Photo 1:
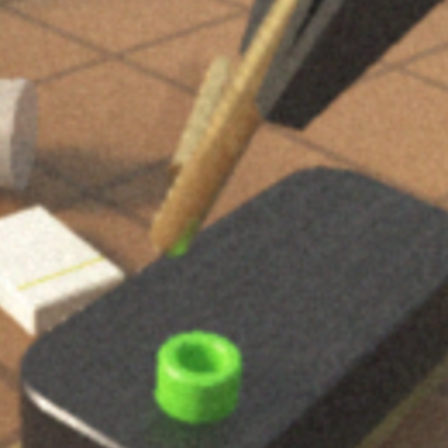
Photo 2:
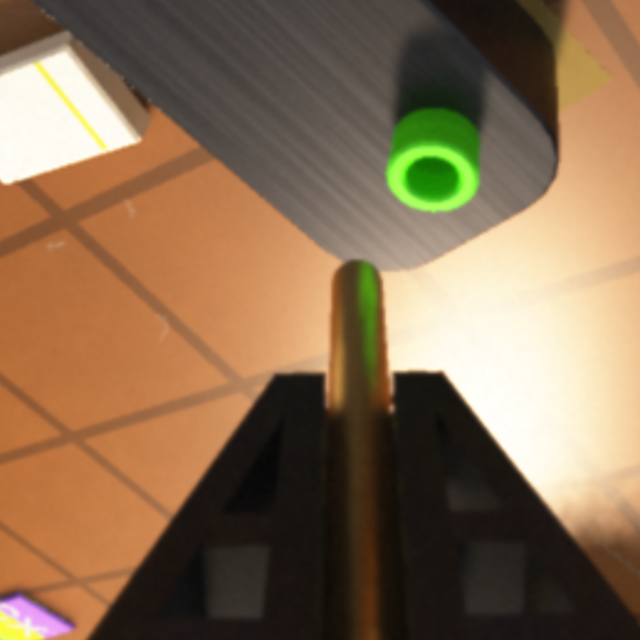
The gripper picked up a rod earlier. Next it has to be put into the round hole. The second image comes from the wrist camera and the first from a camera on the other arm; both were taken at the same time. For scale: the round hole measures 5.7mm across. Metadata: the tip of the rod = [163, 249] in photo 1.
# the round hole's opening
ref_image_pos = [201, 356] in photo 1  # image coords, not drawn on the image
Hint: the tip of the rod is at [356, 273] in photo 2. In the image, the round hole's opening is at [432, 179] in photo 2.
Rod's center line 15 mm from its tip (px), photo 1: [219, 150]
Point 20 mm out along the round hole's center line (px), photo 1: [217, 208]
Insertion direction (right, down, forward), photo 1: [-0.16, 0.82, 0.56]
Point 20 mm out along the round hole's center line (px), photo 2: [415, 324]
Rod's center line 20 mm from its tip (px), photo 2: [359, 387]
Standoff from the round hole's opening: 10.4 mm
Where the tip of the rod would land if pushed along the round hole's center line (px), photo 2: [369, 203]
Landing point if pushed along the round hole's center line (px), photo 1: [157, 323]
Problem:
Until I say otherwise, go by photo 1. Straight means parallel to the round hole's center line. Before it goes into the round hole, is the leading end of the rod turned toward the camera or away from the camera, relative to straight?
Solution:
away
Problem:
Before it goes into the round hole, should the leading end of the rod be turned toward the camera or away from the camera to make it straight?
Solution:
toward
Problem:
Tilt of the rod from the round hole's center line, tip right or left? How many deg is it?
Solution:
Left, 19°
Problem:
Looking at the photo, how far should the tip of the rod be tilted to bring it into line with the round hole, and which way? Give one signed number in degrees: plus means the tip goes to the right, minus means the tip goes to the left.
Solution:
19°
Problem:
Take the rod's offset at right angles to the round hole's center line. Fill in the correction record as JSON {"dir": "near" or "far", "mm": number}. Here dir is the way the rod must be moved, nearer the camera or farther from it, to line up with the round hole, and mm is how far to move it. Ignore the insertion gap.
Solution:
{"dir": "near", "mm": 5.5}
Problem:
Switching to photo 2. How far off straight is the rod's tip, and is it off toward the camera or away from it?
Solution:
19°, away from the camera
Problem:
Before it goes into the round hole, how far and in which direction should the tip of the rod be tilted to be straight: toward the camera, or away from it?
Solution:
19° toward the camera
